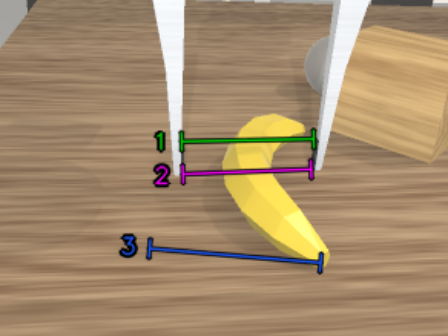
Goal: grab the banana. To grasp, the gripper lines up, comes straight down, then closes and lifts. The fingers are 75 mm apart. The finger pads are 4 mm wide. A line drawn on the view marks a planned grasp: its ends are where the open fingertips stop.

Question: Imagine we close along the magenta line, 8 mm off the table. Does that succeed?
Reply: Yes.
